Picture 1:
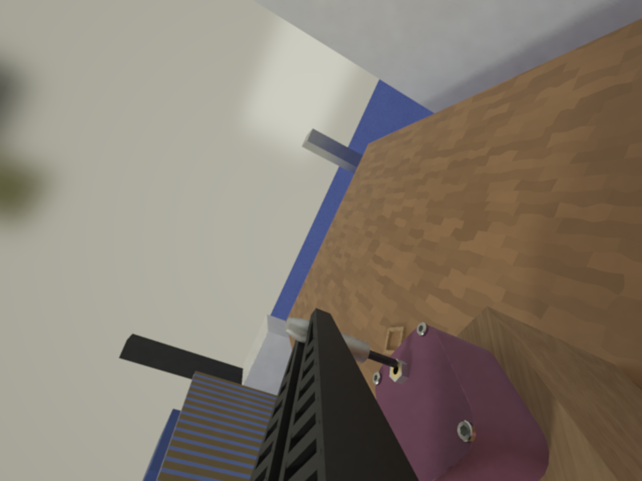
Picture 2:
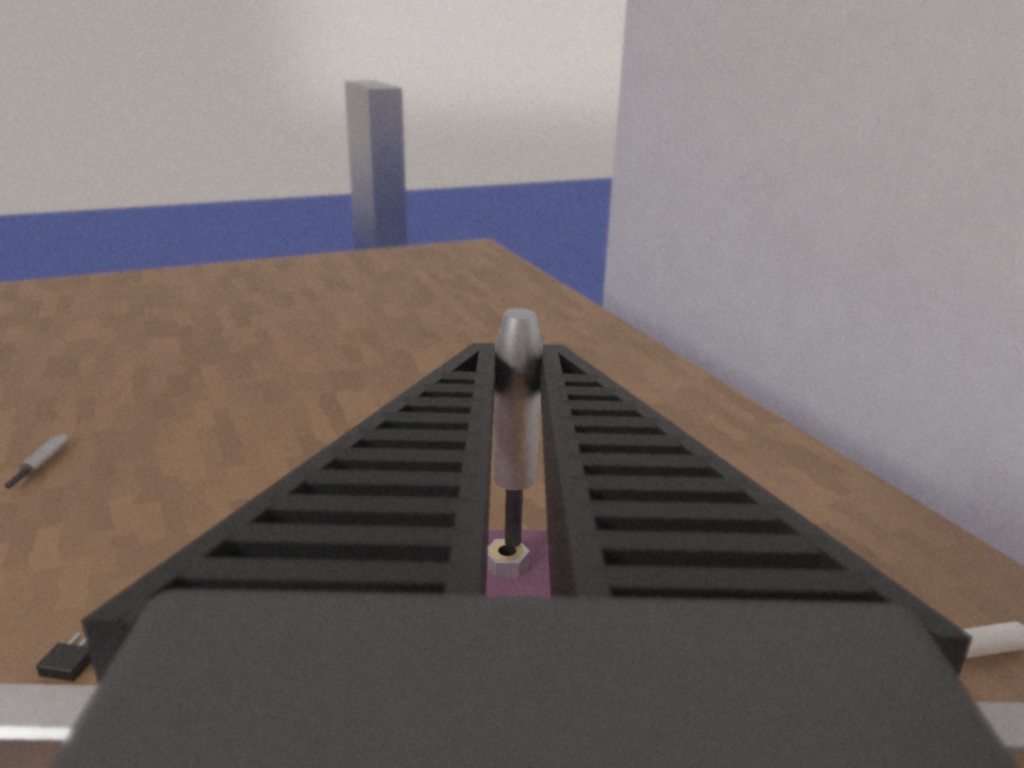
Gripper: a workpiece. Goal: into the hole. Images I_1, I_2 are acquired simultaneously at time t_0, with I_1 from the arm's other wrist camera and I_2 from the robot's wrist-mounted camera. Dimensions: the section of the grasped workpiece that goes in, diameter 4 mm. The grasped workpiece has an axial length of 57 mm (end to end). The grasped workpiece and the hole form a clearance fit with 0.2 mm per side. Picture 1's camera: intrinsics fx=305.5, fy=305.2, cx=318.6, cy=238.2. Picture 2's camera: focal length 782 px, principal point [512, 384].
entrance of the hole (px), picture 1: [395, 370]
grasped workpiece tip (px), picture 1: [395, 364]
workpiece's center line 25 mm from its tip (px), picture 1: [351, 347]
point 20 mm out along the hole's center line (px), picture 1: [359, 357]
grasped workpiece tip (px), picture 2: [512, 544]
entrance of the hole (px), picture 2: [507, 550]
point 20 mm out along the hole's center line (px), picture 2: [509, 476]
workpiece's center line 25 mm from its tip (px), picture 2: [515, 451]
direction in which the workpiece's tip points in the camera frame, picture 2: [-0.02, 0.91, 0.42]
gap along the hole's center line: 0 mm
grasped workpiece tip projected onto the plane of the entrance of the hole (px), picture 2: [512, 544]
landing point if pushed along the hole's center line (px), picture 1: [396, 364]

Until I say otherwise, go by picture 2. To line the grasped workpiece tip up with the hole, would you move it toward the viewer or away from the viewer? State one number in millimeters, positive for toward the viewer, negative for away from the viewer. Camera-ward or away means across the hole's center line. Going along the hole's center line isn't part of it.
2

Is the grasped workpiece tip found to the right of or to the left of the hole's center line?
right
